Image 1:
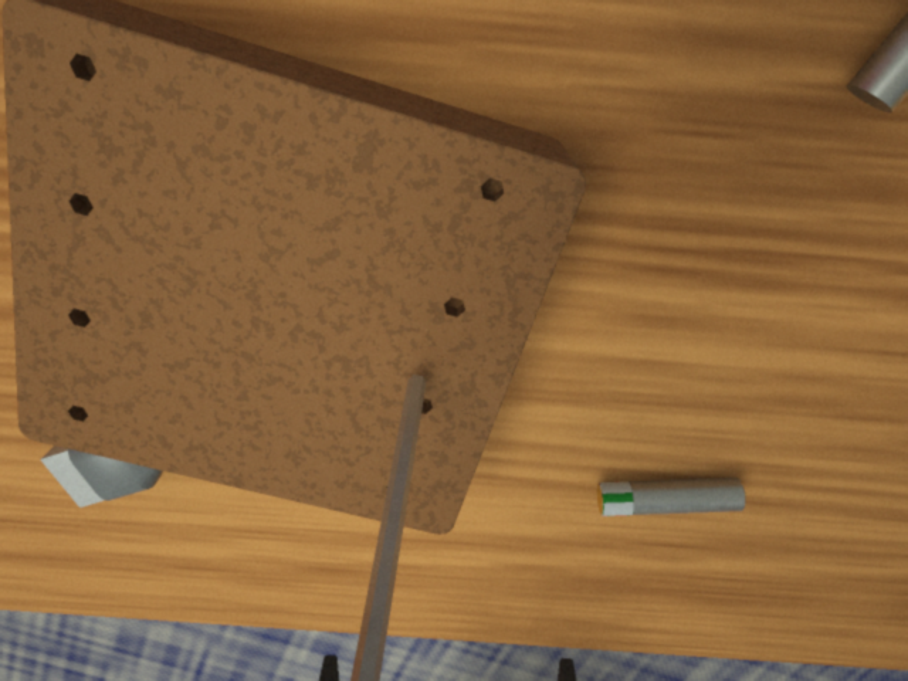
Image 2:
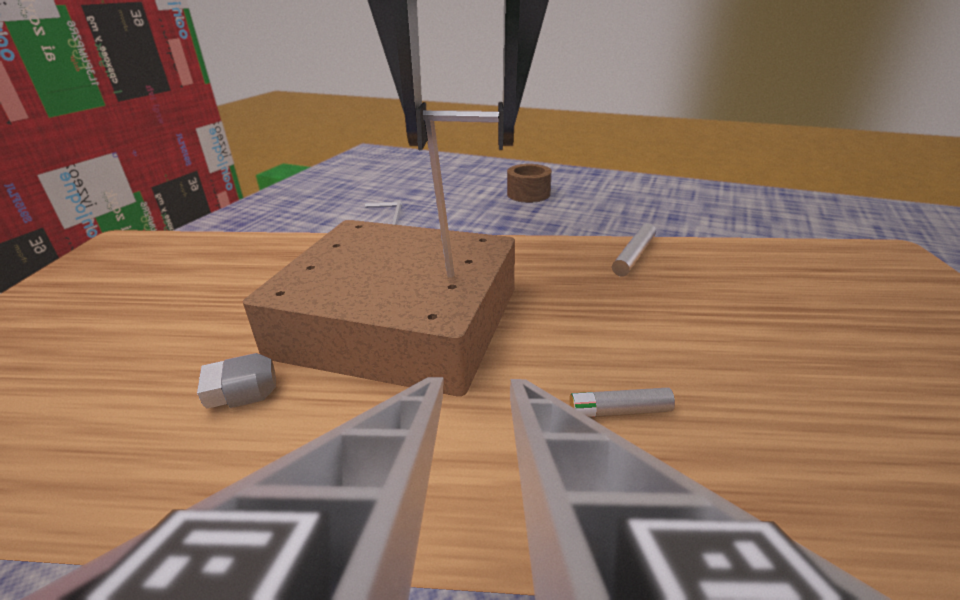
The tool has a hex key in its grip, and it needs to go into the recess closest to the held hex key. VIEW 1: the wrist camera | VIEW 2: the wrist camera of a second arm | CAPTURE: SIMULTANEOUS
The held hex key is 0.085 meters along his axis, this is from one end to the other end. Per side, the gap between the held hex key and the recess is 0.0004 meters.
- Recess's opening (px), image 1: x=422, y=405
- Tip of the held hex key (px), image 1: x=417, y=380
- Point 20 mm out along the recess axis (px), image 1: x=416, y=457
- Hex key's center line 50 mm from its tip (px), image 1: x=383, y=572
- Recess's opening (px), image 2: x=452, y=286
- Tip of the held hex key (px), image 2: x=450, y=275
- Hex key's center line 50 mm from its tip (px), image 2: x=438, y=188
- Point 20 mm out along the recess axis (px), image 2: x=449, y=251
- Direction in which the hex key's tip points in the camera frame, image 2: [0.07, 0.74, 0.67]
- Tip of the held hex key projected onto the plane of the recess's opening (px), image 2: x=450, y=278
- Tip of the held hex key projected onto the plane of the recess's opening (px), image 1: x=417, y=376

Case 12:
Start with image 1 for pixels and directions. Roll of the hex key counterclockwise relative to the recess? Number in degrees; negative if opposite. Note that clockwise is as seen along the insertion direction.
+3

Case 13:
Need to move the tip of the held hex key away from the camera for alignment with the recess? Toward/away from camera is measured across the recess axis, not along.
Yes

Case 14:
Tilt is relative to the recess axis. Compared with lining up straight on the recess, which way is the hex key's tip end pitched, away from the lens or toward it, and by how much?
Toward the lens, 10°

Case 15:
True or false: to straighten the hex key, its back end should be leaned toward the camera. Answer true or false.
true

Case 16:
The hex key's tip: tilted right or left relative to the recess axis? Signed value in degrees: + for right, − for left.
+1

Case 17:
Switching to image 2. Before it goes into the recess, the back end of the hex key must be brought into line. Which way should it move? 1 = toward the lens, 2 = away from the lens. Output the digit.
2

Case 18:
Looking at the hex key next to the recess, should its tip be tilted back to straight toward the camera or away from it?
Its tip should be tilted back toward the camera.
